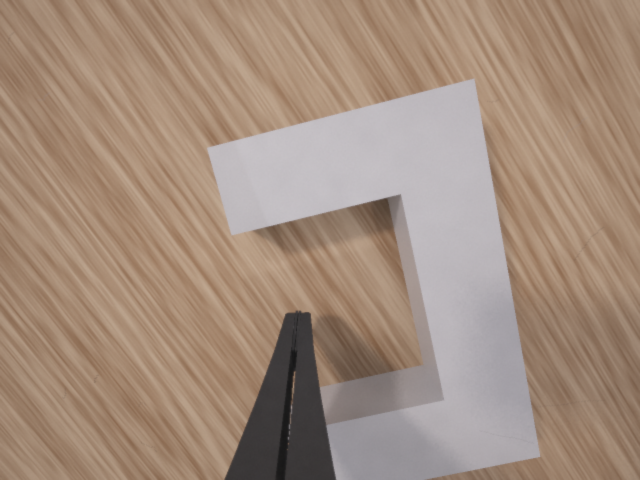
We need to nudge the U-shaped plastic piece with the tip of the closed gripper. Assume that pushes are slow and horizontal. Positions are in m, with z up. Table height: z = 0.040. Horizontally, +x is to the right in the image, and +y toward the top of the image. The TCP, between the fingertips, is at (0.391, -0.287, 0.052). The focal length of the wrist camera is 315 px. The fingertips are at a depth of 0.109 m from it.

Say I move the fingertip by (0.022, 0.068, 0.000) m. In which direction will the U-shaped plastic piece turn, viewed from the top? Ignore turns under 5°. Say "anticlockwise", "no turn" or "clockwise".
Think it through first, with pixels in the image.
The push goes from (299, 320) to (367, 114).
In the image, it goes mostly up.
The center of mass is at (399, 294).
The push's line passes left of the center of mass.
Pushing up, left of the center of mass, turns it clockwise.
Answer: clockwise

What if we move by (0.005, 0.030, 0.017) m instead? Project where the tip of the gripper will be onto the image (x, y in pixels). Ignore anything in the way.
(312, 243)
